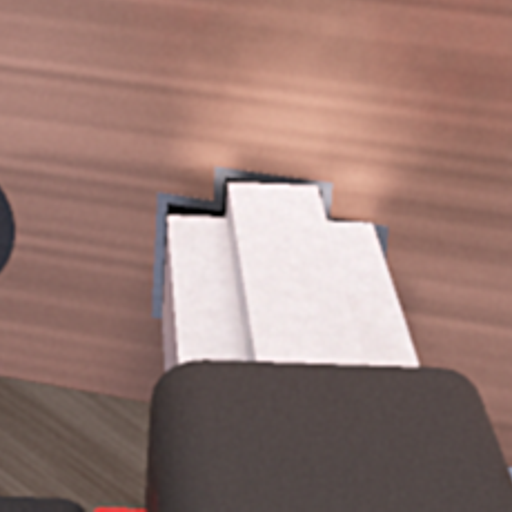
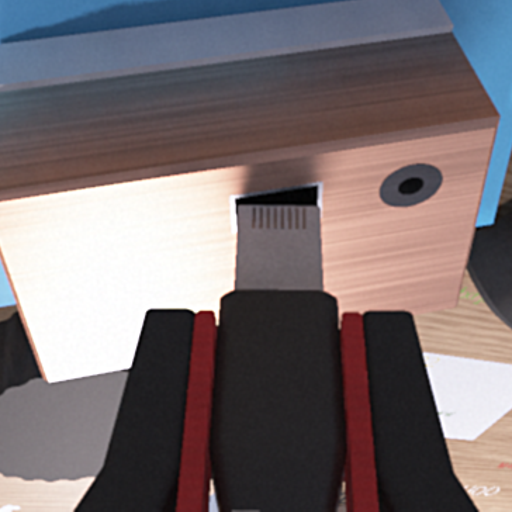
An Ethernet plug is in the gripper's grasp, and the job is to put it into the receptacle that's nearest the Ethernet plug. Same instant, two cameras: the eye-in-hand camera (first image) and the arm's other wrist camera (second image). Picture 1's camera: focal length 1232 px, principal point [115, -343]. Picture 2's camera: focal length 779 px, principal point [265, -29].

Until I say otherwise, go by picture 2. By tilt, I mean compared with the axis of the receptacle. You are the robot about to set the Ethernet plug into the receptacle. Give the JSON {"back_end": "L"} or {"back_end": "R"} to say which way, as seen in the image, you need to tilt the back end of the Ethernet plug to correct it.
{"back_end": "R"}

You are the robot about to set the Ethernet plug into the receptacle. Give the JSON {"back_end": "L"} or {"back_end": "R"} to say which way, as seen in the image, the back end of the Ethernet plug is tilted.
{"back_end": "L"}

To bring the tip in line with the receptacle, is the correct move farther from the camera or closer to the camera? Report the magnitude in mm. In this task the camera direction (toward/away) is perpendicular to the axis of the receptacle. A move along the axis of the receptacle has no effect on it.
1.1 mm closer

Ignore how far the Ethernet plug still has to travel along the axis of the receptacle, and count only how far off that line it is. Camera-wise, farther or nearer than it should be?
Farther
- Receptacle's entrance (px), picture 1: [267, 272]
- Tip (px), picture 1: [265, 268]
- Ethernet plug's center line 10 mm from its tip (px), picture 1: [290, 403]
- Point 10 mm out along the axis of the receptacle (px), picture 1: [253, 402]
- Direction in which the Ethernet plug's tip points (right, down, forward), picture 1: [-0.01, -0.18, 0.98]
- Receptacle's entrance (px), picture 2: [276, 207]
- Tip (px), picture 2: [279, 219]
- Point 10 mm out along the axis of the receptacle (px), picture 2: [290, 268]
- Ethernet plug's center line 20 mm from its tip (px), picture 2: [278, 356]
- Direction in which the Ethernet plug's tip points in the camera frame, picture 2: [0.02, -0.59, 0.81]
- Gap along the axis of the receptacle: 1.2 mm
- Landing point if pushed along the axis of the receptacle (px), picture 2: [277, 212]
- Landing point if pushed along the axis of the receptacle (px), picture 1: [267, 254]
